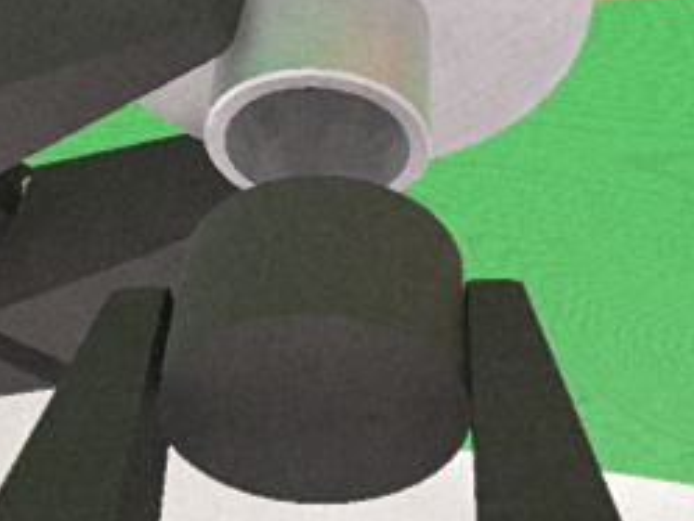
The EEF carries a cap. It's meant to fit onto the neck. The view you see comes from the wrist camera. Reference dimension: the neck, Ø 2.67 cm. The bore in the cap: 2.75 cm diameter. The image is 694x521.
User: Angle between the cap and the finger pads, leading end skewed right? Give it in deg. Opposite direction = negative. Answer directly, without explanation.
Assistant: 0
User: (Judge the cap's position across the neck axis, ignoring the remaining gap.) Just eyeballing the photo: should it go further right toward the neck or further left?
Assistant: It should go further left.
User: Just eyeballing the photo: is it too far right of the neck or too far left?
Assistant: It's too far right.
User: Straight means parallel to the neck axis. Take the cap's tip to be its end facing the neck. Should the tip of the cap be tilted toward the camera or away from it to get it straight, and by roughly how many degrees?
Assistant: Toward the camera, 10°
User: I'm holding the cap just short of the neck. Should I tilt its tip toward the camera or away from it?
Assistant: Toward the camera.
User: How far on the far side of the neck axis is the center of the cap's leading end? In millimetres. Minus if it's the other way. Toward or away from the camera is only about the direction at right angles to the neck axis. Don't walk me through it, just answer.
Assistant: 2
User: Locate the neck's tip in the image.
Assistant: [317, 148]
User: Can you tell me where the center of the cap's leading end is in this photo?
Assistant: [324, 274]
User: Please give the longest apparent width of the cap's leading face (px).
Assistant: 279
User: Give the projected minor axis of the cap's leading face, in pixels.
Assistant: 188
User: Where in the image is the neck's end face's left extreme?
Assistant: [207, 140]
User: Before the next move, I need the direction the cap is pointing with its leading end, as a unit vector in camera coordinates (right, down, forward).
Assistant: [0.01, -0.62, 0.78]
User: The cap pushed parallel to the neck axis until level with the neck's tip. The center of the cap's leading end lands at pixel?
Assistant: [332, 159]
